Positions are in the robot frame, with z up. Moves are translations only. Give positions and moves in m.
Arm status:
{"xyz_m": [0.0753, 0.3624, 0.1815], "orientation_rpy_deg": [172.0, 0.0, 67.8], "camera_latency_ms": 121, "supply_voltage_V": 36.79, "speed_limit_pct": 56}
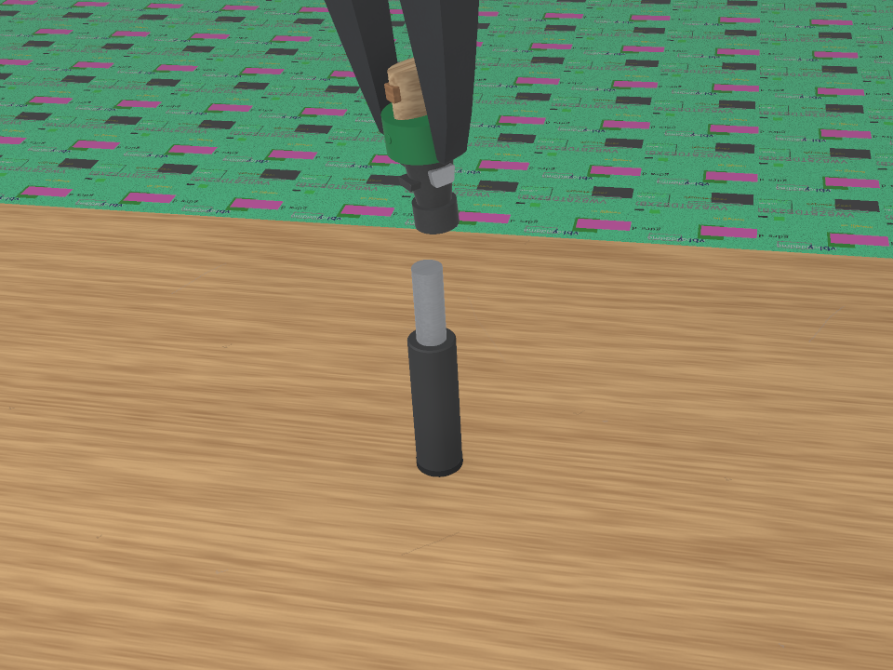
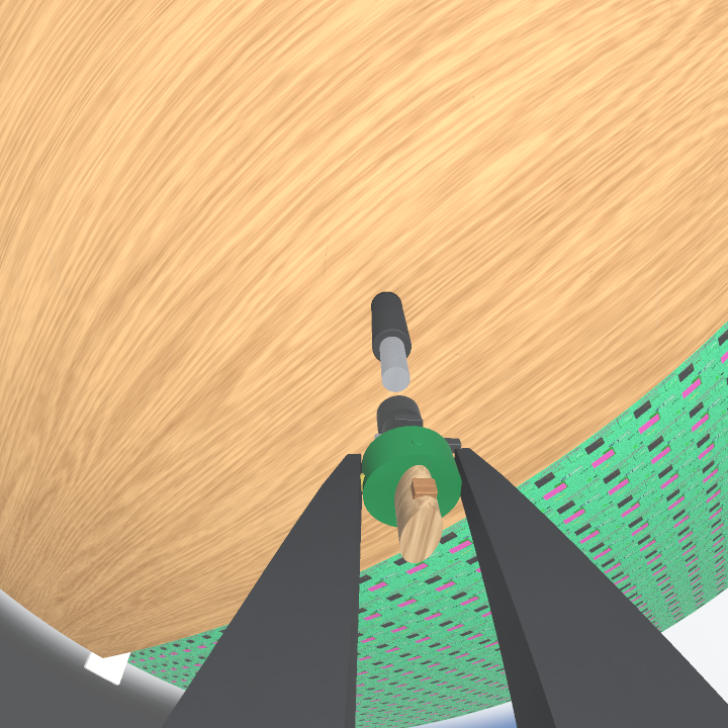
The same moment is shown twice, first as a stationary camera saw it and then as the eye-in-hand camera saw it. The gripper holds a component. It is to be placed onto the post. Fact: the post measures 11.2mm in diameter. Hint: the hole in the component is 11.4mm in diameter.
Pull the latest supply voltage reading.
36.79 V
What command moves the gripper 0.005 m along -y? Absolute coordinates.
[0.0753, 0.3574, 0.1815]
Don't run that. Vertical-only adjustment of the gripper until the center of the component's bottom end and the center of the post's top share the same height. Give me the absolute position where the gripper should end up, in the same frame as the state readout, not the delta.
[0.0753, 0.3624, 0.1660]
